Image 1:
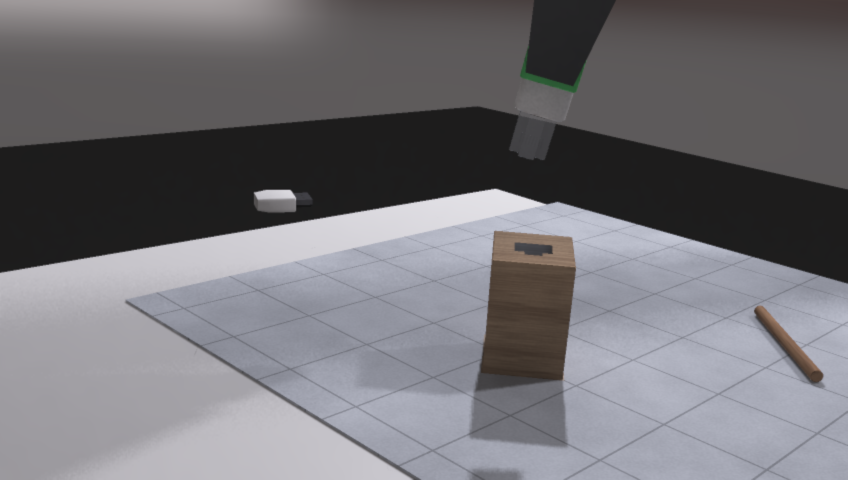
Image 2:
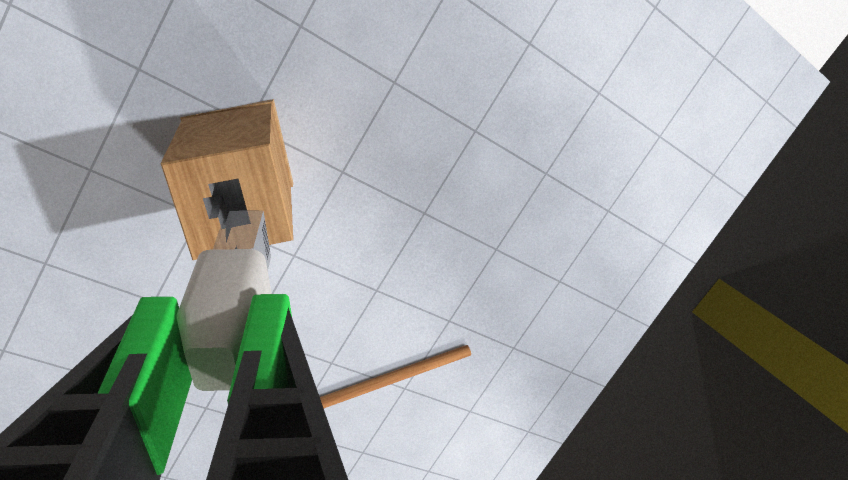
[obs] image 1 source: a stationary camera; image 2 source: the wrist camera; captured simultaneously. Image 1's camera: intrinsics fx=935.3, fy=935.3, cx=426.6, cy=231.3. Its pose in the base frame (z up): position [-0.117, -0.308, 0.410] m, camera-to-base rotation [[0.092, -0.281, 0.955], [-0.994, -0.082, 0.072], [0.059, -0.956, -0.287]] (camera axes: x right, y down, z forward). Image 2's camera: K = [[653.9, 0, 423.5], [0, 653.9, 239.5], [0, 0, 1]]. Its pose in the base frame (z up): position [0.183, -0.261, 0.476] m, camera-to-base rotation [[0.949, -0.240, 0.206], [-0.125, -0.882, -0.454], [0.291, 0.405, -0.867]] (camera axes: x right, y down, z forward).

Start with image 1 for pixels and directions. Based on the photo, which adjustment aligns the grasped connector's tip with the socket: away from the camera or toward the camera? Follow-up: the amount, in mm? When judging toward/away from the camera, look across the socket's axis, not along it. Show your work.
Image 1: leading end at (527, 151), socket at (533, 248)
Image 2: leading end at (251, 233), socket at (229, 204)
Let g be the gap along the axis, d the offset away from image 1's camera, and s the offset to the right in image 1
s ≈ -4.7 mm
In image 1 it looks 30.5 mm out along the axis: 0.92 g + 0.39 d = 30.5
In image 2 it looks 5.0 mm across the axis (right is positive): 0.93 d + 0.36 s = 5.0
Solving: g = 30.1 mm, d = 7.2 mm
So: toward, 7.2 mm
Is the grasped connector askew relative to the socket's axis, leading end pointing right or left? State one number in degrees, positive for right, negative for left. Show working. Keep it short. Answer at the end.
Leading end at (527, 151)
20 mm back along its center line: (545, 94)
If it were straight, that would be at (533, 89)
The difference has a component of 11.8 px right
At about 3.27 px/mm, that's 11.8 / 3.27 = 3.6 mm
Its back end leans asin(3.6 / 20) = 10° that way, so its leading end points left
So: -10
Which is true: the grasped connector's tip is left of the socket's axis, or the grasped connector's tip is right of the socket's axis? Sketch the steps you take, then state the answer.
Leading end at (527, 151), socket at (533, 248)
Gap along the axis ≈ 30.1 mm
Pushed straight in, it lands at (519, 238)
Its miss has a component of 14.6 px left
Scale that way ≈ 3.08 px/mm
Offset = 14.6 / 3.08 = 4.7 mm
So: left
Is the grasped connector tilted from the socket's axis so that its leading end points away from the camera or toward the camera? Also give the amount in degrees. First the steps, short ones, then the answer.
If it were straight, the grasped connector would be seen about 73° from end-on
It's seen about 64° from end-on
Its back end leans 73 - 64 = 9° toward the camera, so its leading end points away from the camera
So: away, 9°
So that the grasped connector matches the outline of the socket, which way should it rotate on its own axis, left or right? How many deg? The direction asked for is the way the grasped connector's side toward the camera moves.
right, 6°
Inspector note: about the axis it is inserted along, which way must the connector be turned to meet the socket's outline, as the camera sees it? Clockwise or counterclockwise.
counterclockwise
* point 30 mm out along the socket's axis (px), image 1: (542, 159)
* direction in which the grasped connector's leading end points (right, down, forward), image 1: [-0.20, 0.82, 0.54]
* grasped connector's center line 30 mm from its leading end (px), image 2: (221, 341)
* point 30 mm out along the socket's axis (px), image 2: (220, 259)
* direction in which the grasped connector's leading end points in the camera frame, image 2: [-0.04, -0.60, 0.80]
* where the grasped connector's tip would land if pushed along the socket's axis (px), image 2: (255, 181)
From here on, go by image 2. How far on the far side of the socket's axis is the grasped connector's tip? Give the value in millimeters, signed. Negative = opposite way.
-6.8
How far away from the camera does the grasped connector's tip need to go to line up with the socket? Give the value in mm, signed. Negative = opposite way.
6.8
